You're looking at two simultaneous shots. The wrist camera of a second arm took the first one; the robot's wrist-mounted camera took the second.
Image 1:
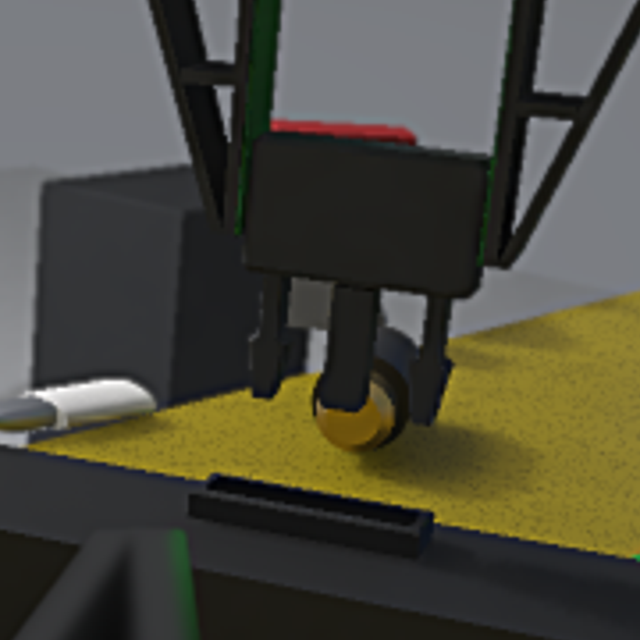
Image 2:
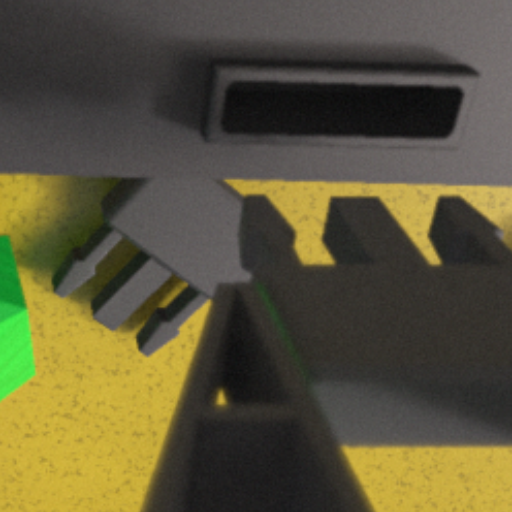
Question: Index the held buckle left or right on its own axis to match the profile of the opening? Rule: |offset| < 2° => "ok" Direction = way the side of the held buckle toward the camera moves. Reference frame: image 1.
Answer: ok

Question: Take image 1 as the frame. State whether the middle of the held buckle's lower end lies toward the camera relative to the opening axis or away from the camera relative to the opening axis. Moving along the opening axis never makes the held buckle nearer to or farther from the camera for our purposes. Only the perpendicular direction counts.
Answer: Away

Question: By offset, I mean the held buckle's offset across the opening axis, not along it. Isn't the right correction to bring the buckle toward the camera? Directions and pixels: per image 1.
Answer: Yes

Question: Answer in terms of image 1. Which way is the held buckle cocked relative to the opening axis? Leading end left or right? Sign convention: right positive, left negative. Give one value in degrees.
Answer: -1
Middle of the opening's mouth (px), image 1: (312, 500)
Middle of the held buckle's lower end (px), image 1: (343, 406)
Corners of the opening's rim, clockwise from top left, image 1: (202, 489), (218, 475), (422, 512), (411, 527)
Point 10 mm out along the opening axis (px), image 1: (319, 430)
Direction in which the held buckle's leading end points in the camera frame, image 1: [-0.07, 0.94, 0.33]
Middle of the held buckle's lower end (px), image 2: (348, 216)
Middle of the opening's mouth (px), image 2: (341, 110)
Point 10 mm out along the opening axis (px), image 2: (369, 140)
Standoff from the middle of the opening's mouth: 0.011 m
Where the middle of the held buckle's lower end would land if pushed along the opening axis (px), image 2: (319, 177)
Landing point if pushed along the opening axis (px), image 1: (334, 483)

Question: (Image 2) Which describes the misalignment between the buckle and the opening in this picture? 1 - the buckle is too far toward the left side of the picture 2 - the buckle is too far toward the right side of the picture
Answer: 1

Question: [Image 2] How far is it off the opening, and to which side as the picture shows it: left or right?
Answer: 1 mm to the left

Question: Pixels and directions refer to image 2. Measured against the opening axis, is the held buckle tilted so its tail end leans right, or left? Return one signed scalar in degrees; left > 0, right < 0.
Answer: 0
